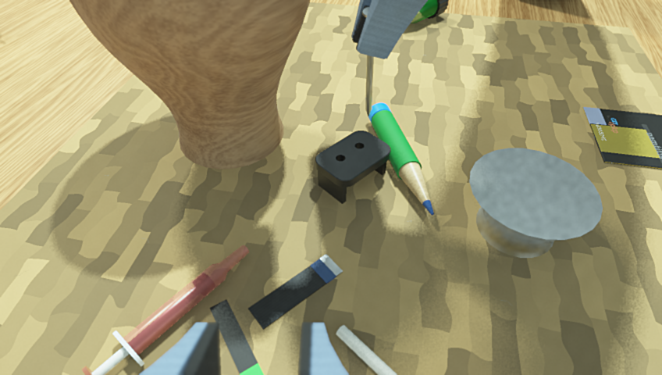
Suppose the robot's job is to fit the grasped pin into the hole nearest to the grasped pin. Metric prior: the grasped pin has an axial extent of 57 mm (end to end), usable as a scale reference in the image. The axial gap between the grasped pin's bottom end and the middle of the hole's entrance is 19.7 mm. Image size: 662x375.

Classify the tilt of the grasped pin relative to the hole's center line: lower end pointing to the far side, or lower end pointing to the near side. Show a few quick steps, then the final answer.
If it were straight, the grasped pin would be seen about 53° from end-on
It's seen about 48° from end-on
Its tail end leans 53 - 48 = 5° to the near side, so its lower end points to the far side
Answer: far side
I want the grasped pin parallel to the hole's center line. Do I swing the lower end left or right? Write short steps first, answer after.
Lower end at [368, 116]
30 mm back along its center line: [369, 67]
If it were straight, that would be at [372, 63]
The difference has a component of 2.1 px left
At about 2.15 px/mm, that's 2.1 / 2.15 = 1.0 mm
Its tail end leans asin(1.0 / 30) = 2° that way, so its lower end points right
Answer: left
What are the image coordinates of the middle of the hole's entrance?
[359, 145]
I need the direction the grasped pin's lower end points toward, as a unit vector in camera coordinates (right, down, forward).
[0.05, 0.62, 0.79]
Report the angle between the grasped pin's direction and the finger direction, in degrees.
23
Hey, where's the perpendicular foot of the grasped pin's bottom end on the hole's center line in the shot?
[361, 116]
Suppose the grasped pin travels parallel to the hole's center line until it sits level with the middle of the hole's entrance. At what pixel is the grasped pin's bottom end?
[366, 145]
